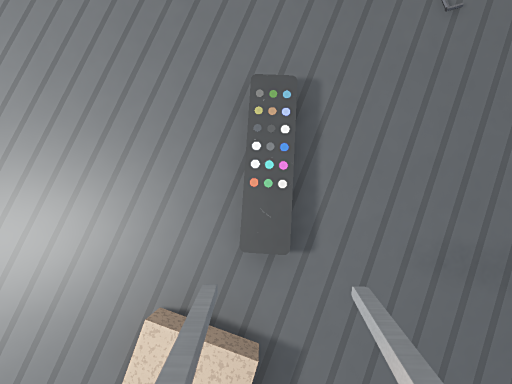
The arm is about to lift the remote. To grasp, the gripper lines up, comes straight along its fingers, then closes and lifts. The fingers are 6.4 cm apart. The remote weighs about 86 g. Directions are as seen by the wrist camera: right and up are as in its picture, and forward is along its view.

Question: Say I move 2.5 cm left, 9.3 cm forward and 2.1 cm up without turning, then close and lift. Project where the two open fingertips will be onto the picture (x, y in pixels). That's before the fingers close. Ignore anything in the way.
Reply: (206, 220) and (279, 221)

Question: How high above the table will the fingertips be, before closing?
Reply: 0.6 cm

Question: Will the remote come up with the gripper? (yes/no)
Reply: no

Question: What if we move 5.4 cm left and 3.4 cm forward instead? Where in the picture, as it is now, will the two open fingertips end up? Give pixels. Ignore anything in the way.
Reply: (139, 266) and (241, 267)

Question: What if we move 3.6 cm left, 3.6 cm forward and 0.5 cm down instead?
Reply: (170, 273) and (271, 274)

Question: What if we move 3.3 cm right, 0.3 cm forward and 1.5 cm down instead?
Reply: (285, 316) and (417, 319)

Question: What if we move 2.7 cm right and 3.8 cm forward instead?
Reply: (269, 263) and (369, 265)
